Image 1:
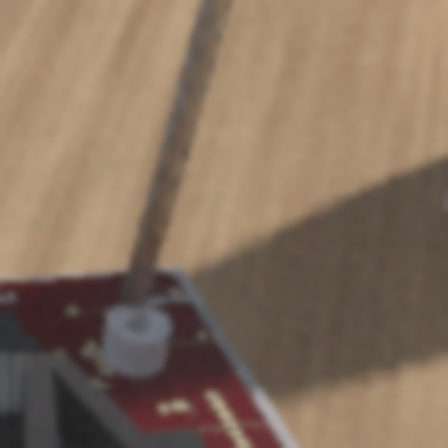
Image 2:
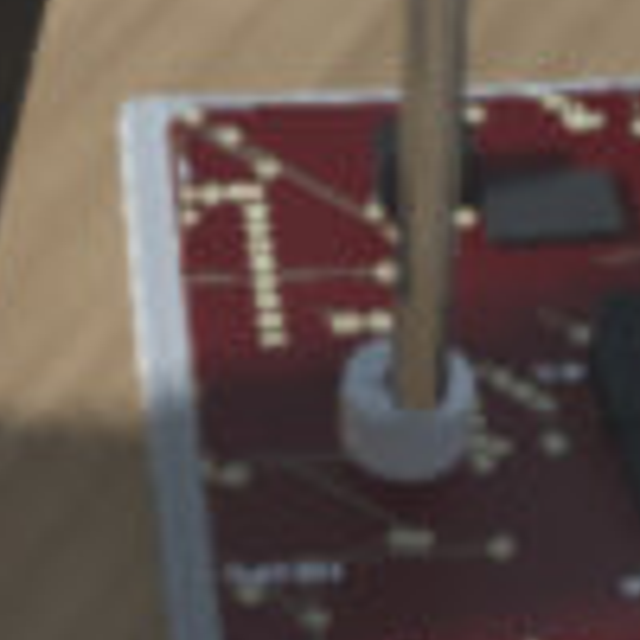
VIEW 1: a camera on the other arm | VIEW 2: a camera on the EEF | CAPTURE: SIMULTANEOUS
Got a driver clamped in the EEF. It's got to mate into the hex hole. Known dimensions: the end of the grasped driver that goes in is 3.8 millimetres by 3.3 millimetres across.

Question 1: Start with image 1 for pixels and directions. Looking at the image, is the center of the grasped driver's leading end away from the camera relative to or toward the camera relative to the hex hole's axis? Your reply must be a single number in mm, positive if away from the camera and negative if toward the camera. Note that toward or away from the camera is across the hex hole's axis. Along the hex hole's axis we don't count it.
2.6
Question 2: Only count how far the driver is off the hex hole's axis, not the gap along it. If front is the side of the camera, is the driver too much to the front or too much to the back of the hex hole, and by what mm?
Too much to the back, 2.6 mm.
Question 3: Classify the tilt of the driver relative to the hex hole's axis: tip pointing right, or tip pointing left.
left
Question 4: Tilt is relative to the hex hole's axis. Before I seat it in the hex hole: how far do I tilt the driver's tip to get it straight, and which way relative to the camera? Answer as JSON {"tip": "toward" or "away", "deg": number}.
{"tip": "toward", "deg": 5}
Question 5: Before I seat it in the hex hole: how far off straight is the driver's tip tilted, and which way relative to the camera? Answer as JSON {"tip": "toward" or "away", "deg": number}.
{"tip": "away", "deg": 5}
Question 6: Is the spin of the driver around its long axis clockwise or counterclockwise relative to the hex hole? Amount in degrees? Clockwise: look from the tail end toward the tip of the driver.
Hard to tell from this view: probably between 36° clockwise and 1° clockwise. I'd look again from closer, or from another side.
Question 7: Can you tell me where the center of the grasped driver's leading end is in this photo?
x=132, y=300
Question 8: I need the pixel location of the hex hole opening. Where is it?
x=139, y=323
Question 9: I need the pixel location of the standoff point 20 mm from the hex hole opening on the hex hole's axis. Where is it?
x=167, y=195
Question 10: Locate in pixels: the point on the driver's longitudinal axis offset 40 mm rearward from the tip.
x=203, y=47
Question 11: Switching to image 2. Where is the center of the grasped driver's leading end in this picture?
x=418, y=398
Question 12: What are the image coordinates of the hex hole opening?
x=408, y=380
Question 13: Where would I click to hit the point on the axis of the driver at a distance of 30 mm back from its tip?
x=434, y=36
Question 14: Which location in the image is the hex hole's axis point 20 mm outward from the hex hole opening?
x=424, y=170
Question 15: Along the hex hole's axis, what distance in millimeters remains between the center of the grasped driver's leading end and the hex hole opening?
1.5 mm
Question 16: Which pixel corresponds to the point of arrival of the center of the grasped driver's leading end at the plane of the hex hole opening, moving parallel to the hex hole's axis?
x=417, y=413
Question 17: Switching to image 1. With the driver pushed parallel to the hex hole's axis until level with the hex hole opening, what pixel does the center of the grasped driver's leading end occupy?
x=130, y=309
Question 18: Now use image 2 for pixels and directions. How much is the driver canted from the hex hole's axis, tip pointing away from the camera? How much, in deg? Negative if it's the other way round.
-5
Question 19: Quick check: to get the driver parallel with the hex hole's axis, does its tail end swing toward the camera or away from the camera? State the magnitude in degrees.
toward, 5°
